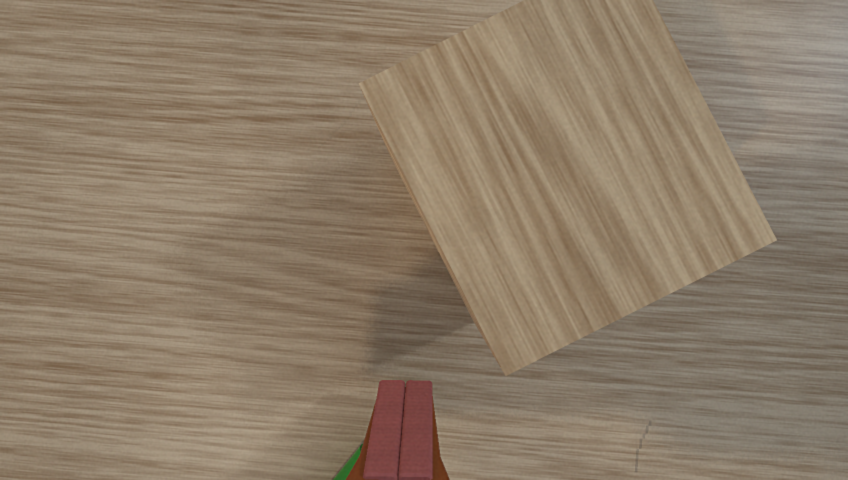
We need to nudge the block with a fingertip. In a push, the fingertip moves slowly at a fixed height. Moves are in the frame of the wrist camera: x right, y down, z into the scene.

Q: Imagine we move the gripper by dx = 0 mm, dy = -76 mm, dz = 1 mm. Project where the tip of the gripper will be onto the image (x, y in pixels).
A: (404, 126)

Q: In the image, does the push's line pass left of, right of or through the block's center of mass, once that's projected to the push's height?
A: Left of it

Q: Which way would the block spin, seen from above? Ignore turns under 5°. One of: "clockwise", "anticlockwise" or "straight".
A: clockwise
